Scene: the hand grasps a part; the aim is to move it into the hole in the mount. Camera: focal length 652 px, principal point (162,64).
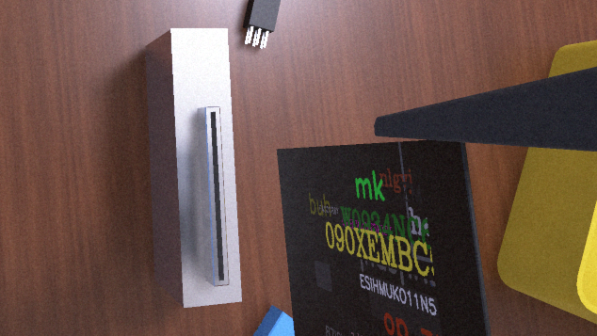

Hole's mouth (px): (217,195)
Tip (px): (286,244)
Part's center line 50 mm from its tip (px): (373,272)
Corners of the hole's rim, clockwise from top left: (210,113), (215,113), (224,278), (218,279)
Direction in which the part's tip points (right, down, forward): [-0.18, 0.15, 0.97]
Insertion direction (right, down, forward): [-0.23, 0.11, 0.97]
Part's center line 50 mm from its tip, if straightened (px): (384,281)
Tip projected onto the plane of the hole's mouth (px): (247,229)
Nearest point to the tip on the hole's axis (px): (251,204)
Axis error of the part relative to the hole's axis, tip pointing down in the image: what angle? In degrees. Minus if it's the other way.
+1
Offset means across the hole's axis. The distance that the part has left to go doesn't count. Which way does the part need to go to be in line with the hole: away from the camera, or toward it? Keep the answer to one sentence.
It needs to go toward the camera.
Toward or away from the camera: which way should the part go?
Toward the camera
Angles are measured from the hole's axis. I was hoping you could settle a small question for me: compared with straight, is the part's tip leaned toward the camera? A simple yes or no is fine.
No
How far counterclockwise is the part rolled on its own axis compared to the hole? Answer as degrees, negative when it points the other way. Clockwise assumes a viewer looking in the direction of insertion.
+1
